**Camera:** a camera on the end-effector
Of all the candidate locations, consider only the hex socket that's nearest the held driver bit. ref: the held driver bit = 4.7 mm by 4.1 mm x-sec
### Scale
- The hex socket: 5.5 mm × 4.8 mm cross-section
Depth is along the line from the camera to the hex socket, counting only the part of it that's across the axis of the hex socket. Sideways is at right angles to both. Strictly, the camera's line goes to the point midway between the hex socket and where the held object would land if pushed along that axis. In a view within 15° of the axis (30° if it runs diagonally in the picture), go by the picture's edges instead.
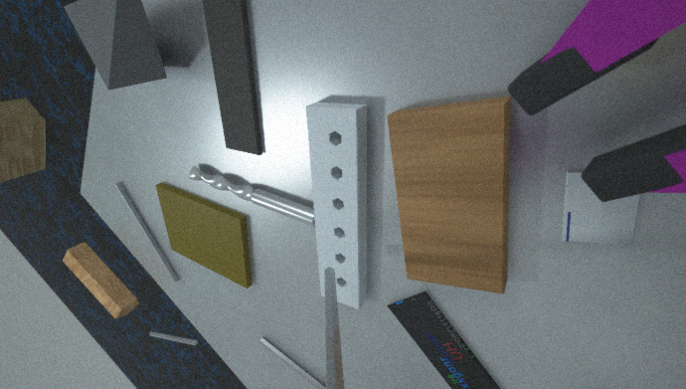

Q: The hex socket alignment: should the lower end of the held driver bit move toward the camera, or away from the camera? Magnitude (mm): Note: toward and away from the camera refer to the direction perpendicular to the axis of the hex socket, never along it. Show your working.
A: Tip at [329, 271], hex socket at [340, 259]
Gap along the axis ≈ 10.8 mm
Pushed straight in, it lands at [342, 258]
Its miss has a component of 1.9 px toward the camera
Scale that way ≈ 1.63 px/mm
Offset = 1.9 / 1.63 = 1.2 mm
=> away, 1.2 mm
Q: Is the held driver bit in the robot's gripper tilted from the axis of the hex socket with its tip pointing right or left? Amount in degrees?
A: left, 17°
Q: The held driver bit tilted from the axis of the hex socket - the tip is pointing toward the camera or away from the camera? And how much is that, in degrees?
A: away, 30°
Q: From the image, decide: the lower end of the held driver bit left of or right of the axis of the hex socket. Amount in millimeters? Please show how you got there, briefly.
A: Tip at [329, 271], hex socket at [340, 259]
Gap along the axis ≈ 10.8 mm
Pushed straight in, it lands at [342, 258]
Its miss has a component of 0.7 px right
Scale that way ≈ 2.32 px/mm
Offset = 0.7 / 2.32 = 0.3 mm
=> right, 0.3 mm
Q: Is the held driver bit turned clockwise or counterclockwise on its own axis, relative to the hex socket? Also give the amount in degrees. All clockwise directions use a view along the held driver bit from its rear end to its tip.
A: Unclear from this view: somewhere between 12° clockwise and 19° counterclockwise. A closer look or another angle would help.
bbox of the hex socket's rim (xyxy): [335, 253, 345, 264]
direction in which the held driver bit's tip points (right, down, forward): [0.00, -0.30, 0.95]
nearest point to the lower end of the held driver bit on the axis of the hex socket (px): [327, 272]
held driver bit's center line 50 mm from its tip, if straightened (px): [245, 360]
